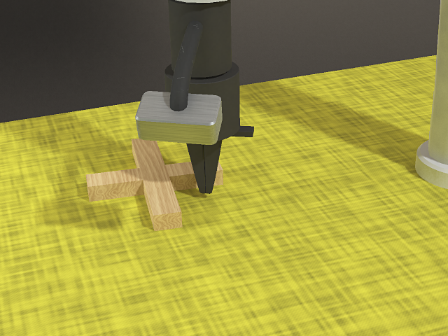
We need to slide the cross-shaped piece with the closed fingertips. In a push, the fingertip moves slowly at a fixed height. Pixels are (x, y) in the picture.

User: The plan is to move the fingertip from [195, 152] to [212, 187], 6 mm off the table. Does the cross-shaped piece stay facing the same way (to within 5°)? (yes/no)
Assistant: no
